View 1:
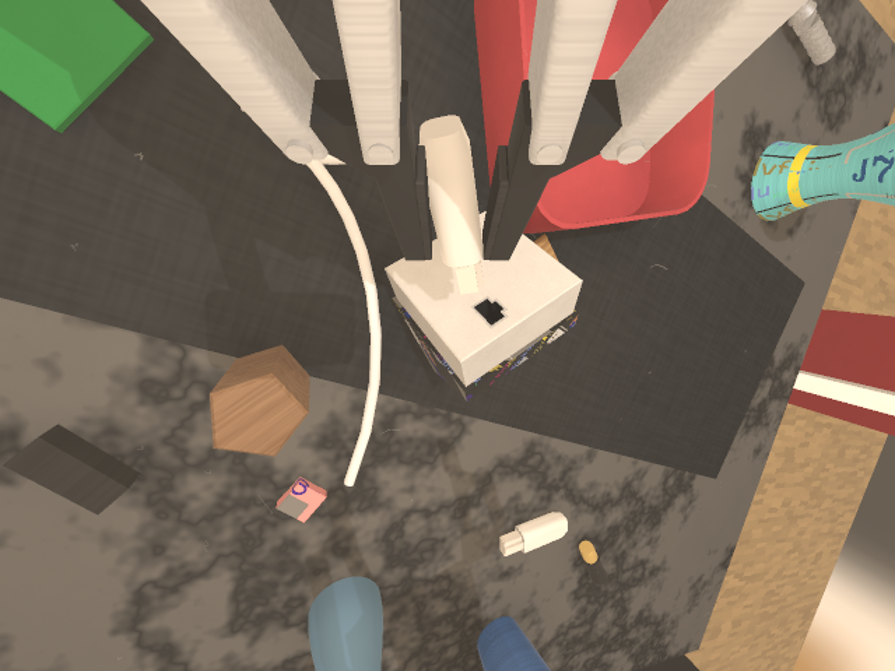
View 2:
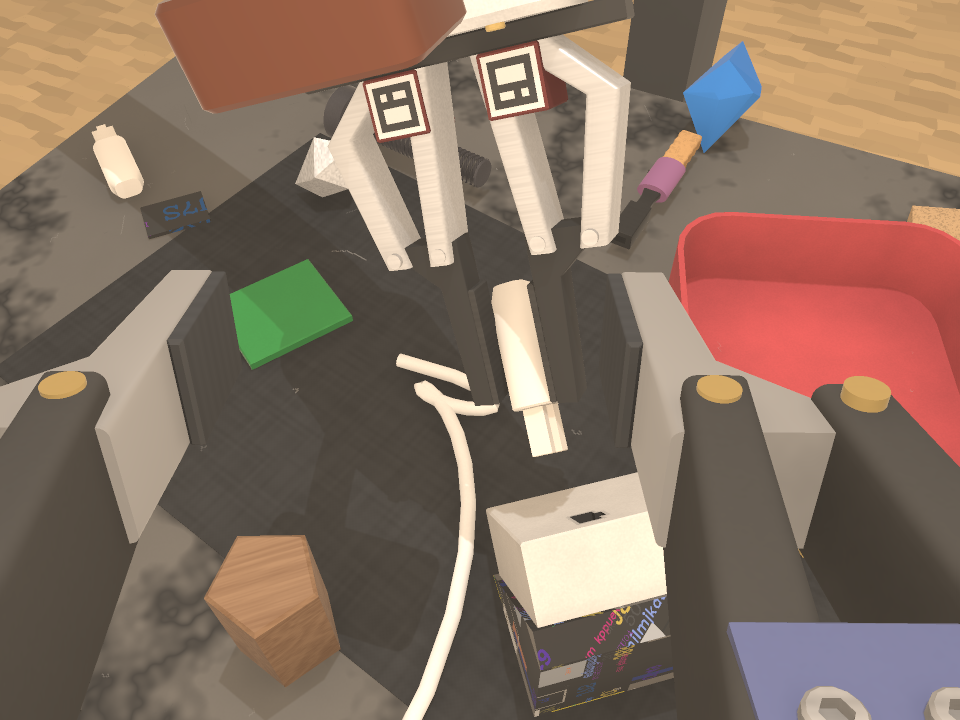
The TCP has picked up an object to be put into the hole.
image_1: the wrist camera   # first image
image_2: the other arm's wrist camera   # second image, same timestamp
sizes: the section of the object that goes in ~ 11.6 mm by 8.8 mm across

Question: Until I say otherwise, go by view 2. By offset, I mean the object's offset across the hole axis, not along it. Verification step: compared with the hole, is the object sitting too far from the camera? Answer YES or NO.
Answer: YES

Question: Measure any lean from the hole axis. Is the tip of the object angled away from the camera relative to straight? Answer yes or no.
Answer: no

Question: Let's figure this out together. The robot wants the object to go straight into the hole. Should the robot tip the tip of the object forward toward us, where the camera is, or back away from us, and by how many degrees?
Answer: Back away from us, 7 degrees.

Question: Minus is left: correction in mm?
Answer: 7.0 mm
